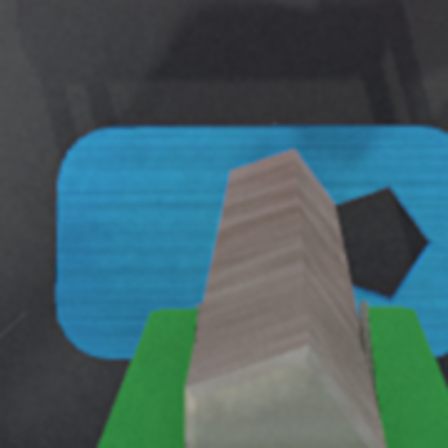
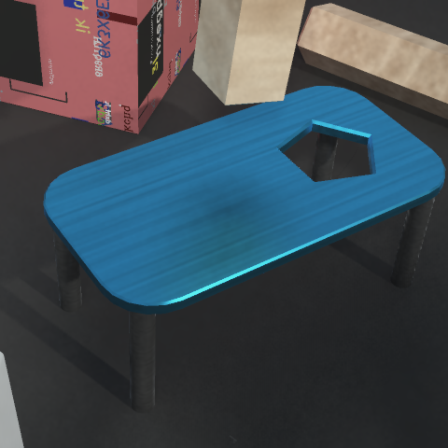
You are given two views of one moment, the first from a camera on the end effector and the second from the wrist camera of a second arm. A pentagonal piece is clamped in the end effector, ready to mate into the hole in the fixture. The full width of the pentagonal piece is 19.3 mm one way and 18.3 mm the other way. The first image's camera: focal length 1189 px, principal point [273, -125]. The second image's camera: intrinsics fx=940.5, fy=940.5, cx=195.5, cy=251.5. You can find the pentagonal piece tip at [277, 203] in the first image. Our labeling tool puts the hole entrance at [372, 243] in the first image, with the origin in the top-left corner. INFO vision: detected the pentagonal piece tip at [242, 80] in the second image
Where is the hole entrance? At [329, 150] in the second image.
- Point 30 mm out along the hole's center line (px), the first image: [383, 269]
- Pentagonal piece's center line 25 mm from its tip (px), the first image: [277, 238]
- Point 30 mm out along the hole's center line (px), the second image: [350, 26]
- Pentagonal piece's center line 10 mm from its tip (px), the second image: [249, 38]
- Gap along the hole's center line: 18 mm
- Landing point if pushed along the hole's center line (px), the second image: [236, 152]
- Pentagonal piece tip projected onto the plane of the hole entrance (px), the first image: [279, 192]
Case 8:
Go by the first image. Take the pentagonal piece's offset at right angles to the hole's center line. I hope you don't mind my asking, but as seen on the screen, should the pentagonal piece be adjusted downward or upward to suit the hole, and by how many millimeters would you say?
Downward, 9 mm
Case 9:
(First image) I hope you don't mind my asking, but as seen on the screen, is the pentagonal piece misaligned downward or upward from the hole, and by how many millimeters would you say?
Upward, 9 mm
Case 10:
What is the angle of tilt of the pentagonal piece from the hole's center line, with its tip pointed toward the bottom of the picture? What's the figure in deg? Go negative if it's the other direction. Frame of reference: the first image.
-6
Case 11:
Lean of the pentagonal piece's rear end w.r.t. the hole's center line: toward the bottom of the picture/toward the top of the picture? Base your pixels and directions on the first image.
Down
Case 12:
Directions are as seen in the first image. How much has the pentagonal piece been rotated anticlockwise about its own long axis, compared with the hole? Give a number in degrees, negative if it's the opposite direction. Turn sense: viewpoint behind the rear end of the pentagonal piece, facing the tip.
0
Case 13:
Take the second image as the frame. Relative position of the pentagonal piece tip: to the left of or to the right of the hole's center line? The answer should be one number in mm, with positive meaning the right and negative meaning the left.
-20
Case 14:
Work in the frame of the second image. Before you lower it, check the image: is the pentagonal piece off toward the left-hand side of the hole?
Yes
